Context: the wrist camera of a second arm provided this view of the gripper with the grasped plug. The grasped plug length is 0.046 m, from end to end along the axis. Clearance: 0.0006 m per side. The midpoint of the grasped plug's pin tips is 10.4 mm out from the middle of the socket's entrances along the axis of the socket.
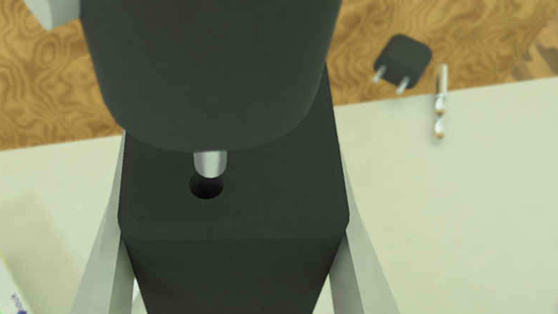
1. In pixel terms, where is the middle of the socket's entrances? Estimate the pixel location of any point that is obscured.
(206, 136)
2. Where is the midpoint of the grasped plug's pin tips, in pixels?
(205, 108)
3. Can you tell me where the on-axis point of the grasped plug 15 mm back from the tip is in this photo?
(205, 36)
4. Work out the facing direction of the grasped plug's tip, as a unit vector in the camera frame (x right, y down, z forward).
[-0.02, 0.43, 0.90]
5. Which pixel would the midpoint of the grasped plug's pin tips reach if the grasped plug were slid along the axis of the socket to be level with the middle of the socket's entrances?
(207, 151)
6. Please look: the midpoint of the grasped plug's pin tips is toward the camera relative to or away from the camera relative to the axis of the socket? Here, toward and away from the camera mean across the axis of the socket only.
Toward
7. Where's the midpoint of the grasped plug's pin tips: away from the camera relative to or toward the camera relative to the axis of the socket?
Toward
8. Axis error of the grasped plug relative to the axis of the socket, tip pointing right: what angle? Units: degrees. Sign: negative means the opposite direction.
-1
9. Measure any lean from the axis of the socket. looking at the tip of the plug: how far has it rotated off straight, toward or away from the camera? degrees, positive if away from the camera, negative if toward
+6°
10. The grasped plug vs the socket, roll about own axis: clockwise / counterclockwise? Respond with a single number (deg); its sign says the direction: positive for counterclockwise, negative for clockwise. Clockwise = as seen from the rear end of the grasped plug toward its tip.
4
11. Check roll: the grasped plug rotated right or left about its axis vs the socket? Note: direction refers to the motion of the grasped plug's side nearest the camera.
Right
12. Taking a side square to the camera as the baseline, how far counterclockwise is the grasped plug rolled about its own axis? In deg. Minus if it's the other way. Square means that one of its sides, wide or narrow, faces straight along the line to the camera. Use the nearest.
3
